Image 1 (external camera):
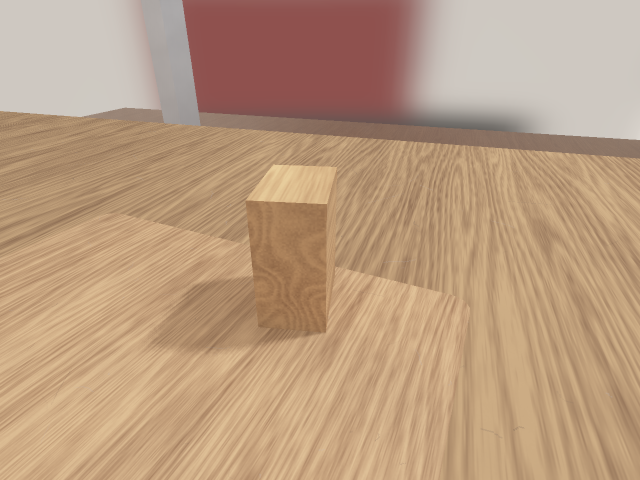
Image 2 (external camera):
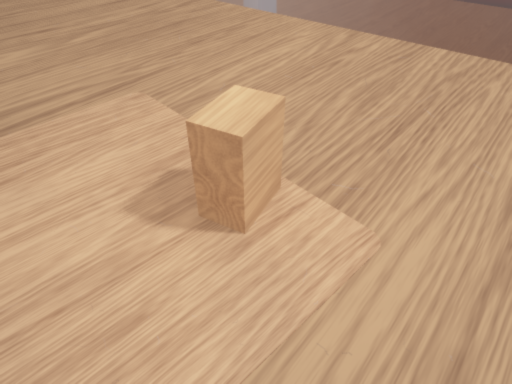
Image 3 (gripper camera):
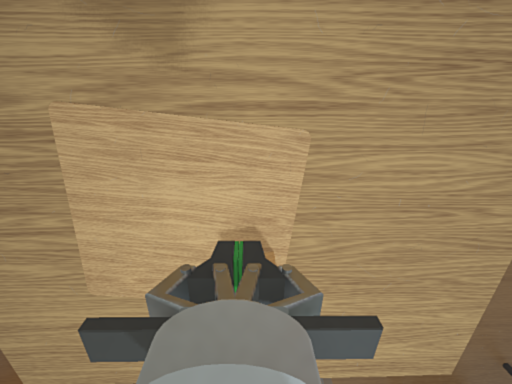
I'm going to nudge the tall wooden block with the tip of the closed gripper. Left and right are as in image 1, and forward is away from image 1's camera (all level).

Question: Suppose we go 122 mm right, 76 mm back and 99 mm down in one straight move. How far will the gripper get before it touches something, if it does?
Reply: All the way
